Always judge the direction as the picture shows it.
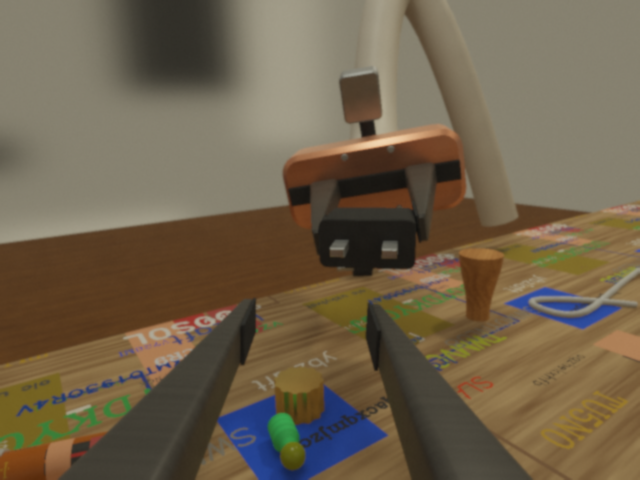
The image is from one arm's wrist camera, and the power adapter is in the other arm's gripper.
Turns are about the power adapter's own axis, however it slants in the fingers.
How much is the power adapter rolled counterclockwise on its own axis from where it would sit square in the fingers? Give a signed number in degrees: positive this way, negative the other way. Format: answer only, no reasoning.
-9

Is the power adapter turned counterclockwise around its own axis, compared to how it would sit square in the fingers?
No
